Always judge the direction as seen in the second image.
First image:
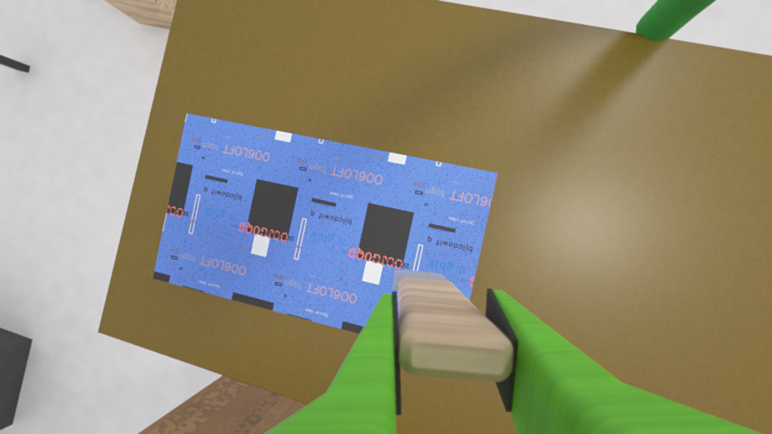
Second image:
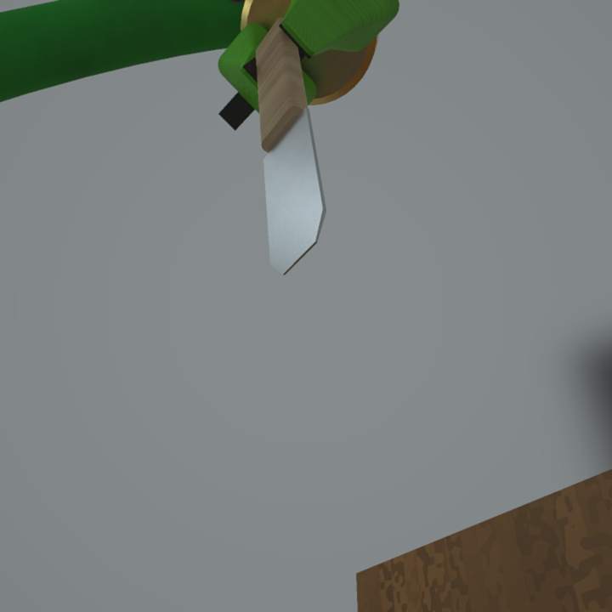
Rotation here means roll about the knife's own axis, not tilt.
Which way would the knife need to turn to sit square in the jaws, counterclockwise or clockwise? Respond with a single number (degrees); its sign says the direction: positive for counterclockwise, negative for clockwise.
-6
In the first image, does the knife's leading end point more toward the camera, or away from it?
Away
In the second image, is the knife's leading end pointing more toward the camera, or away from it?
Toward
